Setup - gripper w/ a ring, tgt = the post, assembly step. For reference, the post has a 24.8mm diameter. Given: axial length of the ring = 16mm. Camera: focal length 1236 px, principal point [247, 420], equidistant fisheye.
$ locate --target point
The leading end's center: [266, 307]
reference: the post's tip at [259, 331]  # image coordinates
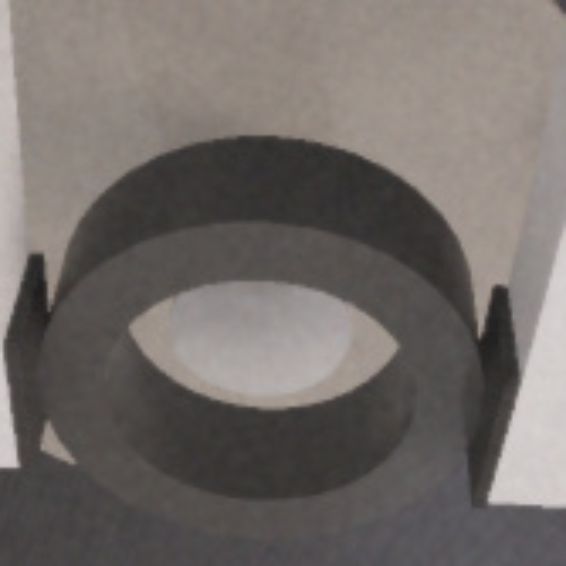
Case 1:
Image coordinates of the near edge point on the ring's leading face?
[278, 135]
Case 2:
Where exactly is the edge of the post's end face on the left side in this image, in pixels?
[168, 324]
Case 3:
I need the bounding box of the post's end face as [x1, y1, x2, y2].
[169, 260, 350, 395]
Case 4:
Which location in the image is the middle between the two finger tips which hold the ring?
[256, 443]
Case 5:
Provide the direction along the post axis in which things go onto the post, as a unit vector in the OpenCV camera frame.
[0.06, -0.73, 0.68]
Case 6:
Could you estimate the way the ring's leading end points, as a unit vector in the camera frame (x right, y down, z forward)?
[0.06, -0.73, 0.68]
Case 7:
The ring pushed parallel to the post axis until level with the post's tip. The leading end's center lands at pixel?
[270, 250]
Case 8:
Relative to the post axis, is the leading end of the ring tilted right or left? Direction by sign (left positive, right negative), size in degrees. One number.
0.0
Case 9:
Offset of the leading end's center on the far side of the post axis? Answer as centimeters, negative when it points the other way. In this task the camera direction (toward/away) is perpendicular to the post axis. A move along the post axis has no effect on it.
-1.42
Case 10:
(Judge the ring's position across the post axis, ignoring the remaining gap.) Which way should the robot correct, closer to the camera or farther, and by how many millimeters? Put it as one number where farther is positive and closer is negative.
+14.2 mm
